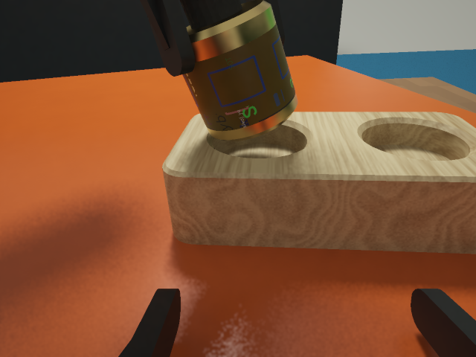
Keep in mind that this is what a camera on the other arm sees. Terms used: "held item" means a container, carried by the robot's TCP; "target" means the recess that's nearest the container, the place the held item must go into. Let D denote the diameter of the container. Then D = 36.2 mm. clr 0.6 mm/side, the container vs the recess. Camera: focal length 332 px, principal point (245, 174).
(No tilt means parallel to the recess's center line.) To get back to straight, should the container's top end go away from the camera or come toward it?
Away

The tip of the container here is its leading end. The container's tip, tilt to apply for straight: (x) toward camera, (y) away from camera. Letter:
x

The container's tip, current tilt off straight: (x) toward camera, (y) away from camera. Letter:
y

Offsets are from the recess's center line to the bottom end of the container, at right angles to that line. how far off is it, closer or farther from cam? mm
farther, 2.2 mm

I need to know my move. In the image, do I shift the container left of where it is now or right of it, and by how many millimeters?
Right of it, 2.1 mm

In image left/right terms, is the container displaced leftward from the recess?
Yes

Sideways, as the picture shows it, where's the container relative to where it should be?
Too far left

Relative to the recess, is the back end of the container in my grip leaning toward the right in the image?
No

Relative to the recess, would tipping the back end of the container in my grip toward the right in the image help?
Yes

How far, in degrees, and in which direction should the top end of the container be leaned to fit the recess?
18° to the right
